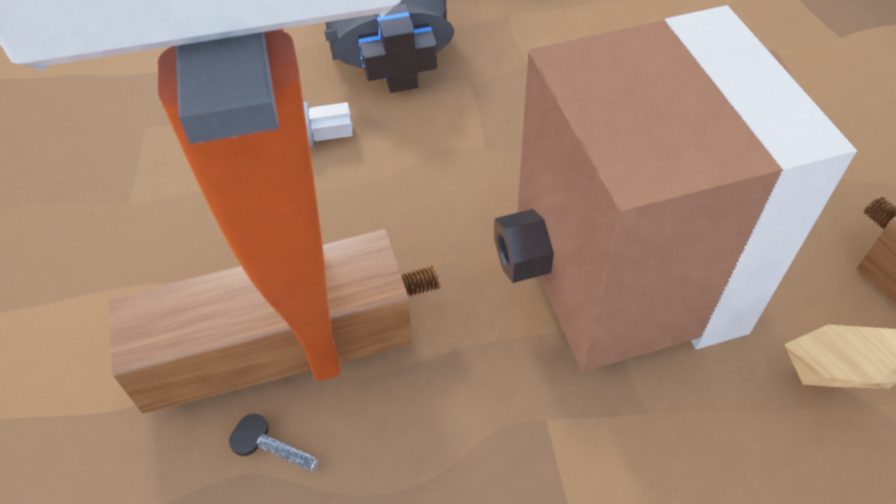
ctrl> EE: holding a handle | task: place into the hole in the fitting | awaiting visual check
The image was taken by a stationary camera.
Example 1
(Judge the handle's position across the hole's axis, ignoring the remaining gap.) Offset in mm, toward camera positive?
-10.0 mm

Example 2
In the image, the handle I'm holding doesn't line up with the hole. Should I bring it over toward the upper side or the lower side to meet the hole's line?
upper

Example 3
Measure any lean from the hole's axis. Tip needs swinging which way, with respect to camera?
Toward the camera.

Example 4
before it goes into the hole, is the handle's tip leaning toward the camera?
no
